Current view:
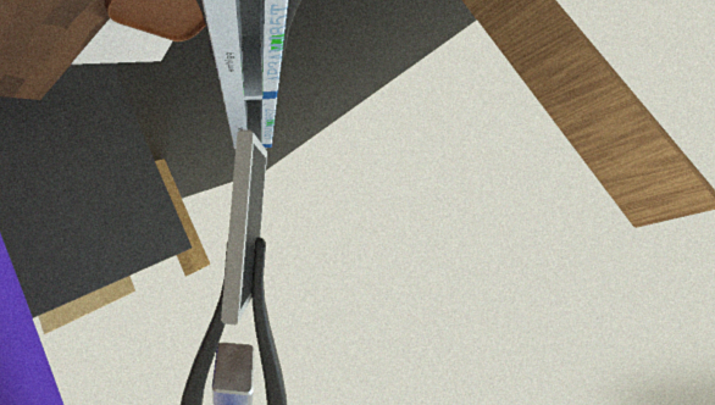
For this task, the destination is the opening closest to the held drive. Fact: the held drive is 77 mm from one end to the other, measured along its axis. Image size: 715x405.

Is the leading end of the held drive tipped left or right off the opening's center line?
Right
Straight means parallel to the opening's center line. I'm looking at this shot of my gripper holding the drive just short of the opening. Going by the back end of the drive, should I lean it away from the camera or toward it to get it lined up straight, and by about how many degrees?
Toward the camera, 9.0°
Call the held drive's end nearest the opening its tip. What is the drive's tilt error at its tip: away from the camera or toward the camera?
The tip is off by 9.0° toward the camera.
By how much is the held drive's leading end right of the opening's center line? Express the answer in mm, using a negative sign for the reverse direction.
0.0
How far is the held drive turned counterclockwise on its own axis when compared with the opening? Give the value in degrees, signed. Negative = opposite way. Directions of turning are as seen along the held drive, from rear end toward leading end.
6.8
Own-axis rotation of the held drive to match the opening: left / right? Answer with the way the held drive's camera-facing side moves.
Right
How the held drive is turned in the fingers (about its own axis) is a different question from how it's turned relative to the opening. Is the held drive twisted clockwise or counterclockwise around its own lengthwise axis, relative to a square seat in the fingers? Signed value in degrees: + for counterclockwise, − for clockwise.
6.8
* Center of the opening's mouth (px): (254, 124)
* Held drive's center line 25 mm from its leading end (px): (250, 192)
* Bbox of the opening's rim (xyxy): [244, 99, 262, 143]
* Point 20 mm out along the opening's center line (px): (255, 163)
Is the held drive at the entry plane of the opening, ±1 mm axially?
No
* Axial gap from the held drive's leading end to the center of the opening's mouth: 8.3 mm
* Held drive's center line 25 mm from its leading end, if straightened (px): (256, 191)
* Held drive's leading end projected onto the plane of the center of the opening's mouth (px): (254, 124)
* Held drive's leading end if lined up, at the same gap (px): (254, 140)
